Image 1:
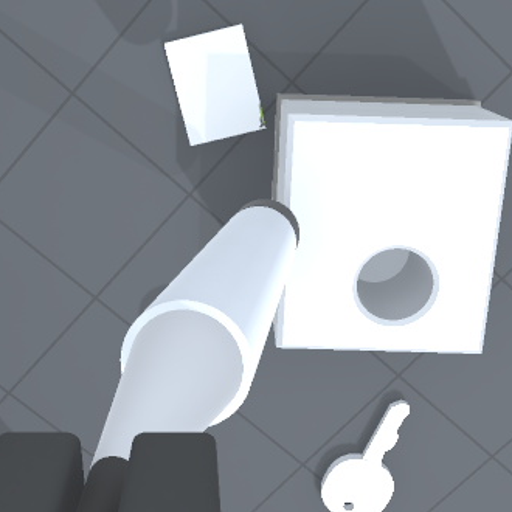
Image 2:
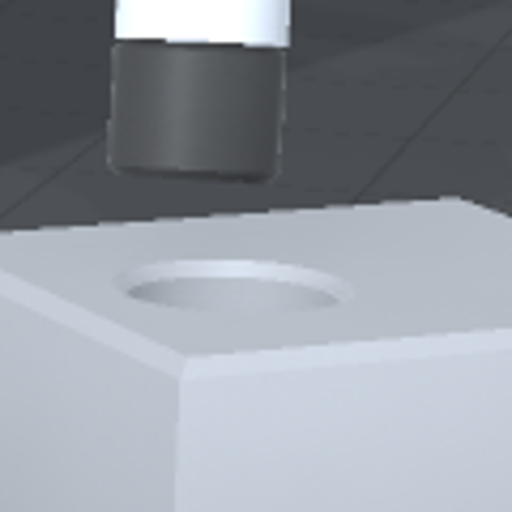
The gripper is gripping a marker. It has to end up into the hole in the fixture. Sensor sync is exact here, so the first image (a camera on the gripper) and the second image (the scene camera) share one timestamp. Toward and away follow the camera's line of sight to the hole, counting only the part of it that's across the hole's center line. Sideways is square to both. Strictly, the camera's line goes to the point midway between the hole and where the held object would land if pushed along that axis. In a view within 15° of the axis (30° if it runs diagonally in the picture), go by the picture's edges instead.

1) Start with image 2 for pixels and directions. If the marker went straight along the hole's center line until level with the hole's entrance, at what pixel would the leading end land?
(191, 204)
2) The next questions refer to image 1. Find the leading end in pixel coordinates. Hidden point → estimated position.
(265, 232)
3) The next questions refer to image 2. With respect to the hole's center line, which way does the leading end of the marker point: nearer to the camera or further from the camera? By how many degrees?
nearer, 10.2°
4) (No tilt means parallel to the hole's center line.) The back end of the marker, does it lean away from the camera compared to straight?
Yes
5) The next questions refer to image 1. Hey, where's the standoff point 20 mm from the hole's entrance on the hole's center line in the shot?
(411, 314)
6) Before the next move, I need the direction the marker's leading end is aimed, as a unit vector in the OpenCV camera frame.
[0.14, -0.18, 0.97]
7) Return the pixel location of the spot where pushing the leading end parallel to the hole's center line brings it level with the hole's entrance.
(265, 229)
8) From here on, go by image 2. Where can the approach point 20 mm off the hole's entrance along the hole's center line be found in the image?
(243, 83)
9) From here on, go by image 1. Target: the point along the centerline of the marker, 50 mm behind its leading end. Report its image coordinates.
(238, 277)
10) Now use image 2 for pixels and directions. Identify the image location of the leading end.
(192, 178)
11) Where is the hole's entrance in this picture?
(233, 285)
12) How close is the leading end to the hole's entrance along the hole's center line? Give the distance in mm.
3 mm
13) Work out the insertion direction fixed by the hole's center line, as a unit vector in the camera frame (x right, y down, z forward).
[-0.02, 0.93, 0.37]
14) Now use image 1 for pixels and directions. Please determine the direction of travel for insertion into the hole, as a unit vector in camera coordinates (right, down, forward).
[0.00, -0.29, 0.96]
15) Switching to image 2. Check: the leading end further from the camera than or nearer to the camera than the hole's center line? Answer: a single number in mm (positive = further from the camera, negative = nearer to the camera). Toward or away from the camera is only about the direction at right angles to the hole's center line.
40
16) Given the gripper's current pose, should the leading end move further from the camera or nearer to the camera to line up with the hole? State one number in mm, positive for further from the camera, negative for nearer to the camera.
-40
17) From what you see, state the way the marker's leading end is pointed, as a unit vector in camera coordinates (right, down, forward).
[-0.05, 0.98, 0.20]
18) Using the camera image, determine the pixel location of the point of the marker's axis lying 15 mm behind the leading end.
(201, 36)
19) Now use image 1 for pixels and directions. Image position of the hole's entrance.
(395, 286)
